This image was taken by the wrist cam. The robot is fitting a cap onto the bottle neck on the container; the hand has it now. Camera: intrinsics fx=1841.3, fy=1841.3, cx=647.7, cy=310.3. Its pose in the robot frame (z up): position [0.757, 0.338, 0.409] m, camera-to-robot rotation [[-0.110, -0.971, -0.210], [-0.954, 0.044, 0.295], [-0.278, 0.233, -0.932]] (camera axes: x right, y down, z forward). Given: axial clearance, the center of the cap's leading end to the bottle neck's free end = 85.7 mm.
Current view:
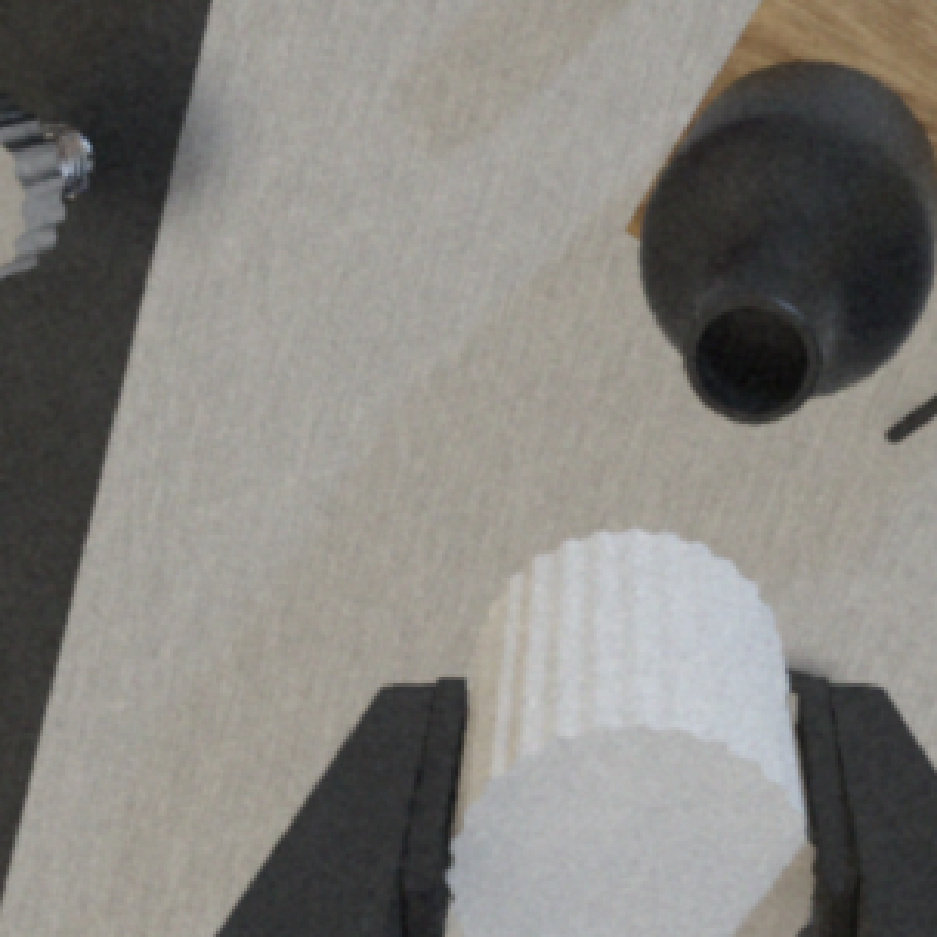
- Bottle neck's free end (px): (751, 360)
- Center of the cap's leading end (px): (629, 666)
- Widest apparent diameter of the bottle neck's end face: 139 px
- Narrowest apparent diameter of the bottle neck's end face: 129 px
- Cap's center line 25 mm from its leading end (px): (632, 869)
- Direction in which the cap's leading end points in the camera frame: [-0.02, -0.35, 0.94]
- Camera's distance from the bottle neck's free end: 22.6 cm
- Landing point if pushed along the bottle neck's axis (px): (749, 323)

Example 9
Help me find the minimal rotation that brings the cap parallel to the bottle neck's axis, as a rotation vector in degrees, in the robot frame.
[-10, 4, 0]

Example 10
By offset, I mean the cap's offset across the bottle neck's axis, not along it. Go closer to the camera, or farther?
Farther.

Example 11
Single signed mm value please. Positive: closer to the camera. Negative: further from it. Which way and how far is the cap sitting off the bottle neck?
4.6

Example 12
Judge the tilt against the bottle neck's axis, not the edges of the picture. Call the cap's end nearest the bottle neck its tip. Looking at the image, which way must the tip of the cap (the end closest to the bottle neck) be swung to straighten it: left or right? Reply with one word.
right

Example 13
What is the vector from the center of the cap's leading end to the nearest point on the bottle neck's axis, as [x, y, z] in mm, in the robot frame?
[-4.9, 0.3, -0.4]

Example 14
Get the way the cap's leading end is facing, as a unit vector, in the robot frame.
[0.15, 0.28, -0.95]

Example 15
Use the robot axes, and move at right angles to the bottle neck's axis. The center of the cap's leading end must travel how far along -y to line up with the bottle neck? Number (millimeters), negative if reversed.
-0.3
